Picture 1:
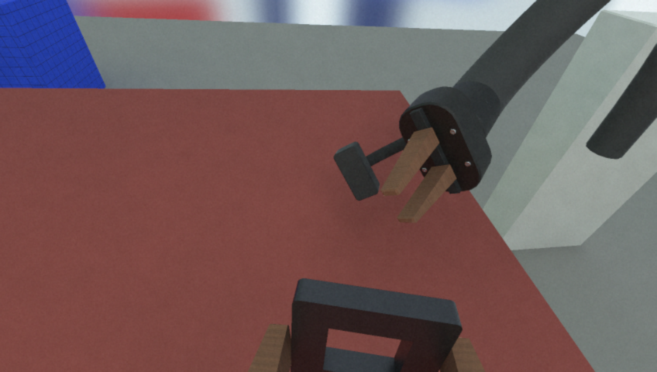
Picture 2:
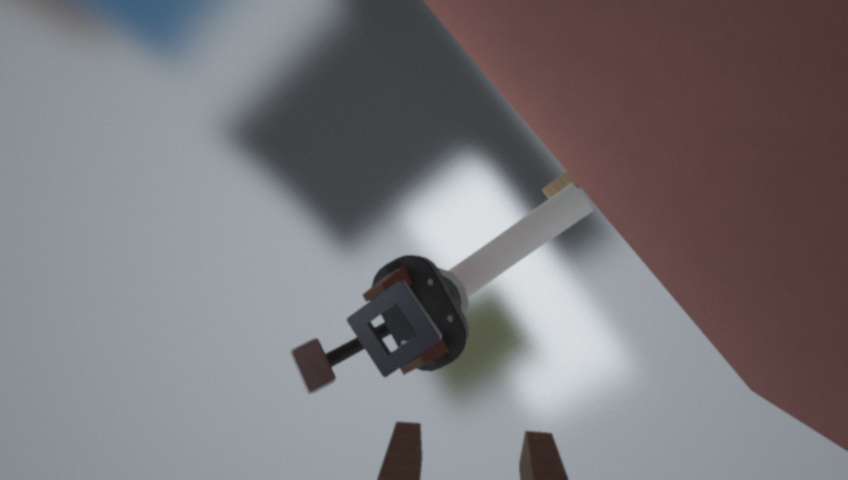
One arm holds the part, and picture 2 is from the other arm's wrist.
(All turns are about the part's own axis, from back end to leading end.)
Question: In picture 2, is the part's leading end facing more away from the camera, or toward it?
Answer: Toward
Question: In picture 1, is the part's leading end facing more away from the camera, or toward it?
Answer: Away
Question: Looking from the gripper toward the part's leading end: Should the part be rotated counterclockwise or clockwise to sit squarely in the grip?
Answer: Counterclockwise
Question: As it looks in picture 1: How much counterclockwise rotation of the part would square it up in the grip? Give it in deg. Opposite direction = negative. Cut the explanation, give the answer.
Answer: 6
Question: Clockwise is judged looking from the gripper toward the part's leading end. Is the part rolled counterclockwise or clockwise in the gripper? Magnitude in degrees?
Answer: Clockwise, 6°
